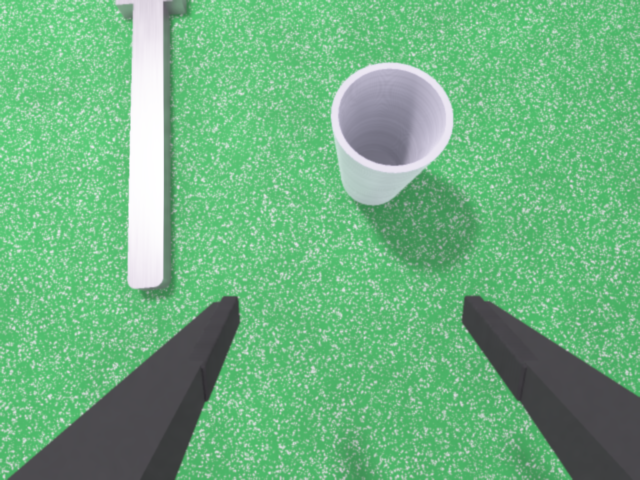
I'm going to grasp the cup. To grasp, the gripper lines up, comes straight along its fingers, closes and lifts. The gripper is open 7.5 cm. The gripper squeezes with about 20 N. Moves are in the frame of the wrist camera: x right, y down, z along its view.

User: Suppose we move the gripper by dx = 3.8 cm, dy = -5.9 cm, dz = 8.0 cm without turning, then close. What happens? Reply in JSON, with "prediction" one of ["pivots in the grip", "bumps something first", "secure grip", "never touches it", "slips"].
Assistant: {"prediction": "slips"}
